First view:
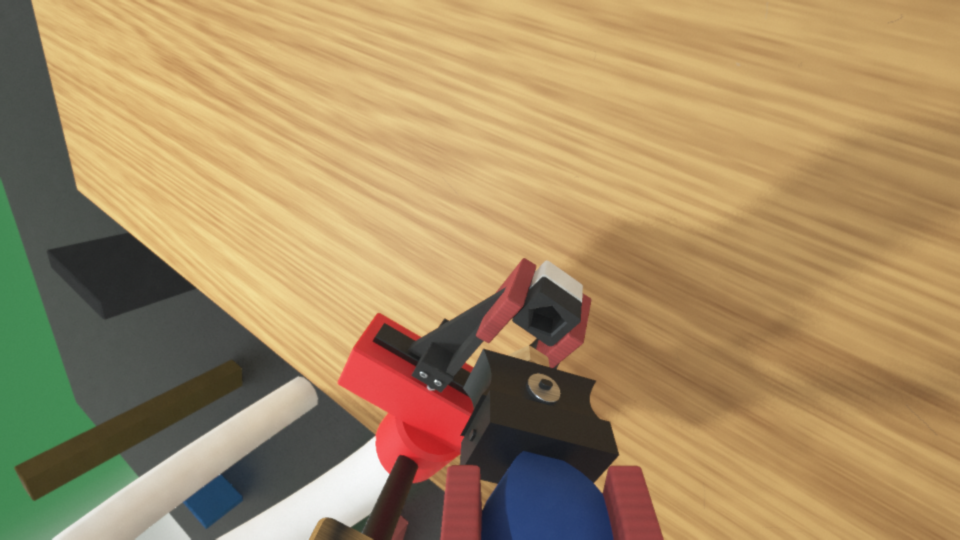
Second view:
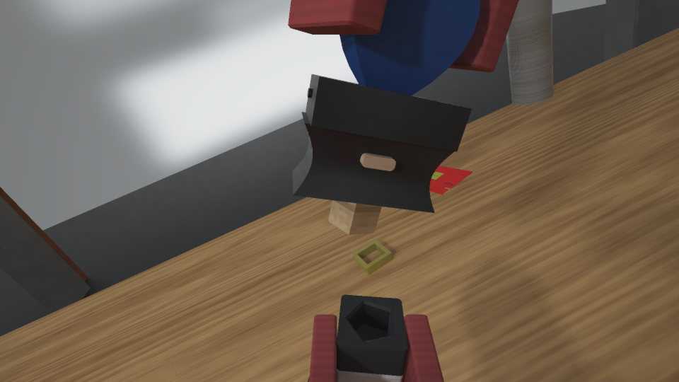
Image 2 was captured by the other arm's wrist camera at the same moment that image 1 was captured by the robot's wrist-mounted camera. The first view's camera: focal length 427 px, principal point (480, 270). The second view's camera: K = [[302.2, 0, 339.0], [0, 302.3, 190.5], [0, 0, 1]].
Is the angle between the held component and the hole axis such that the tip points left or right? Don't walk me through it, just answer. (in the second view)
Left

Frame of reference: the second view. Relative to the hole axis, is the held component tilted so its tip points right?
No

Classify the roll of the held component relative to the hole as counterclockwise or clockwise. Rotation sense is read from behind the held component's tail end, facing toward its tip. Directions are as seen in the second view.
Counterclockwise

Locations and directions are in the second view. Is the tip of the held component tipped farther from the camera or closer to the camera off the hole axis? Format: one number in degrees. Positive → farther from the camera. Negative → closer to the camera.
-7

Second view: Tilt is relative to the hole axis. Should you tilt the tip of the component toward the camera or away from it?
away

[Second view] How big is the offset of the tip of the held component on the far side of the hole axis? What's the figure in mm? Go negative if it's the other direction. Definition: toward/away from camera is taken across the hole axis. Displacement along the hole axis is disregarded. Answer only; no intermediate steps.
4.7

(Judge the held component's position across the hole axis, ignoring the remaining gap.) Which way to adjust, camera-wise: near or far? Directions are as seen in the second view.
Near.
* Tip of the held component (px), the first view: (526, 360)
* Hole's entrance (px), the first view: (545, 320)
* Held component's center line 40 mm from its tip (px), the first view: (538, 484)
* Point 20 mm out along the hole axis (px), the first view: (539, 357)
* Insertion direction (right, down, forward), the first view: [0.23, -0.53, 0.82]
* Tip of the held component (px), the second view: (351, 224)
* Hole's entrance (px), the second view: (371, 320)
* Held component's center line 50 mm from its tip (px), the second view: (401, 17)
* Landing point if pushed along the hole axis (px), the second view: (348, 305)
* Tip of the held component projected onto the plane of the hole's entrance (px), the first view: (538, 302)

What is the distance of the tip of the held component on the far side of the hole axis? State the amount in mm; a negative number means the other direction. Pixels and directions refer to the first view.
-7.7

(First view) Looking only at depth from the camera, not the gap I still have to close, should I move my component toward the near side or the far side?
Toward the far side.
